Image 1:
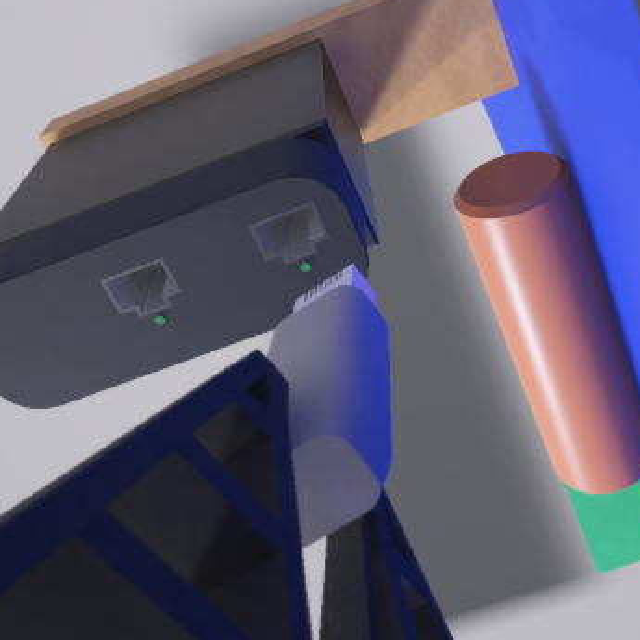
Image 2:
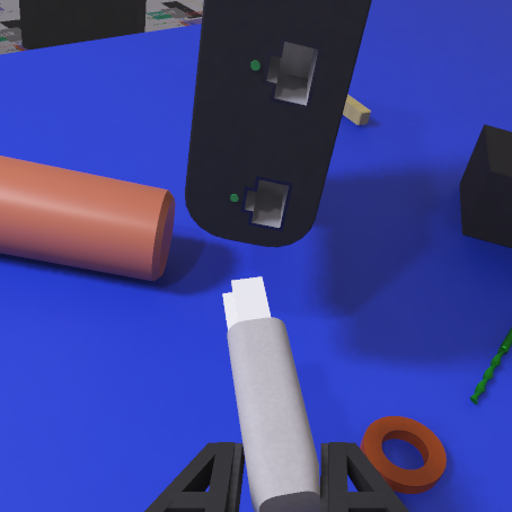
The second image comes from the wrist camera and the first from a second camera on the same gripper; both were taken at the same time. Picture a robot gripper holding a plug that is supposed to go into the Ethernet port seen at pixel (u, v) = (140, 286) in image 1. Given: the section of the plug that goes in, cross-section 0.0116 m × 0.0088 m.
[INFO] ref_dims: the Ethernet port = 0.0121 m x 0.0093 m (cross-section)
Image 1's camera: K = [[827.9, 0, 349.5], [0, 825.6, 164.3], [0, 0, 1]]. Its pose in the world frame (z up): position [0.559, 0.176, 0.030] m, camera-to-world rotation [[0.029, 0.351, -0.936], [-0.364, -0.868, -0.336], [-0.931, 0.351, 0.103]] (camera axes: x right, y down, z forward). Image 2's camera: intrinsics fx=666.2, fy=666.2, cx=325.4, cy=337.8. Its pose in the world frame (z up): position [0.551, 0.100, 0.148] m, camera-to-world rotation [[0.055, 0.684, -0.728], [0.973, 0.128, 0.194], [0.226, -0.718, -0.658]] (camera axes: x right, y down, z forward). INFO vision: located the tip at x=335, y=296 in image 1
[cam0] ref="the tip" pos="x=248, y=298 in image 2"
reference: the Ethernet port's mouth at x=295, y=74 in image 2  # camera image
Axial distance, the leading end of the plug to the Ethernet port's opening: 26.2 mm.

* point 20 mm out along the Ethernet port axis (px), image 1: x=120, y=346
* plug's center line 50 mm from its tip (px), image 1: x=312, y=466
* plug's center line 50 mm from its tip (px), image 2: x=285, y=491
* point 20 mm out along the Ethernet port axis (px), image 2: x=292, y=115
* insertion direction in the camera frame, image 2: [0.00, -0.68, 0.74]
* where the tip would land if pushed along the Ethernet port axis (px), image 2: x=257, y=231
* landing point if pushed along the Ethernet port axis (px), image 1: x=331, y=223
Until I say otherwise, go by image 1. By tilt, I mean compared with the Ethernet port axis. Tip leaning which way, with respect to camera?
Away from the camera.
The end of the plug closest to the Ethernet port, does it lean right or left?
It leans right.
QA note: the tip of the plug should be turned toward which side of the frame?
Left
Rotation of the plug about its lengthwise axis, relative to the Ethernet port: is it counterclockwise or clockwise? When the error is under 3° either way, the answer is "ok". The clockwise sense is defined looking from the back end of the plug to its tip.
counterclockwise
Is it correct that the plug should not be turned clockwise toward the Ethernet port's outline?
No
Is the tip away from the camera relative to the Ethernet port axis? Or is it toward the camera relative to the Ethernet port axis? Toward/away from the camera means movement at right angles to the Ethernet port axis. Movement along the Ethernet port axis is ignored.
toward
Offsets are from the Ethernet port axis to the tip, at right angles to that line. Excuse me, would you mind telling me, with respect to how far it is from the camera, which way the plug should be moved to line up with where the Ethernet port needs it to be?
Farther from the camera
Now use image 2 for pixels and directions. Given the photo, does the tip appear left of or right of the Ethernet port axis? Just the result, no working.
left
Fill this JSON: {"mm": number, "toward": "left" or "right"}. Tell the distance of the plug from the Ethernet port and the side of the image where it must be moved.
{"mm": 4, "toward": "right"}
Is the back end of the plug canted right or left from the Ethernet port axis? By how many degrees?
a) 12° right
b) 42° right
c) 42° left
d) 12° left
a
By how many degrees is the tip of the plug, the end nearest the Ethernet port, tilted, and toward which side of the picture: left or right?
12° to the left
